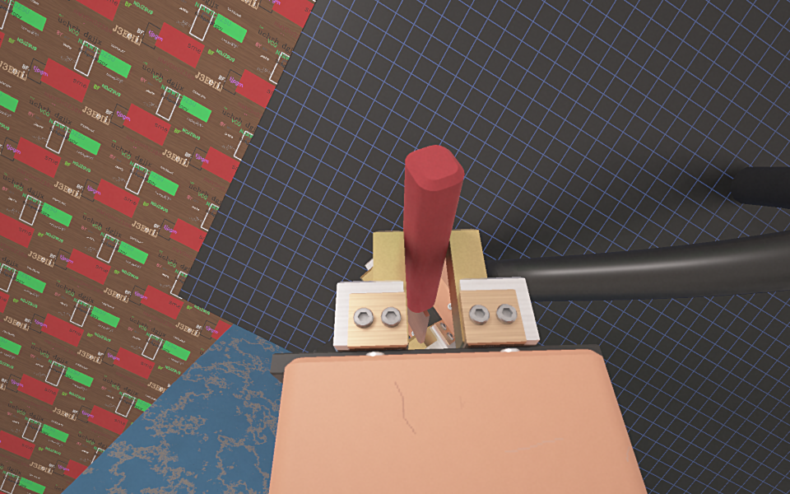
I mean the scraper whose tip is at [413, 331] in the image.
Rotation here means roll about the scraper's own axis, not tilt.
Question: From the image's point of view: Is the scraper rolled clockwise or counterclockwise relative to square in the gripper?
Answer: Counterclockwise

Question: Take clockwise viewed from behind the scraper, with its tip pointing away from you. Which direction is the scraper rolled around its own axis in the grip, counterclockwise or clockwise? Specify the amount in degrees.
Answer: 23.0 deg counterclockwise

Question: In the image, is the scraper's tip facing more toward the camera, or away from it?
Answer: Away
